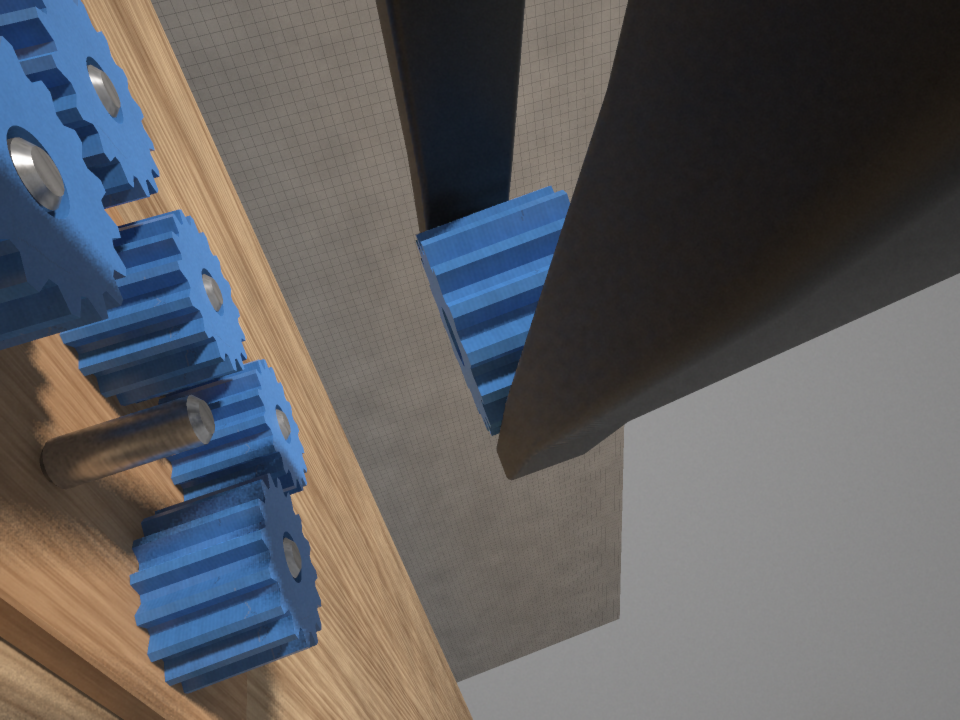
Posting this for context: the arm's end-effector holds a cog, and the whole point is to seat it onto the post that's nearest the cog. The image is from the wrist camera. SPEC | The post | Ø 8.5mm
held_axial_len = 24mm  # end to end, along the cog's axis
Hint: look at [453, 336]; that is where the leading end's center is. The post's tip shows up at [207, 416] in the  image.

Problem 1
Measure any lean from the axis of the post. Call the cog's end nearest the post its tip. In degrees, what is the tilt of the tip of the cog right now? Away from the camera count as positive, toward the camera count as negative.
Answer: +3°
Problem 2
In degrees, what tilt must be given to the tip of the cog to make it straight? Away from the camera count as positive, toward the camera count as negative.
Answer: -3°
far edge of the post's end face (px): [212, 415]
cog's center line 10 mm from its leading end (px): [506, 316]
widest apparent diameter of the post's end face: 36 px
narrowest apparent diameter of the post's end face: 12 px
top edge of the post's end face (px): [201, 399]
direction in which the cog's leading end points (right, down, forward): [-0.93, 0.36, -0.06]
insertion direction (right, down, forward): [-0.94, 0.31, -0.12]
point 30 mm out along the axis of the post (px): [382, 360]
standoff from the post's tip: 42.7 mm
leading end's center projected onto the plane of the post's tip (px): [205, 415]
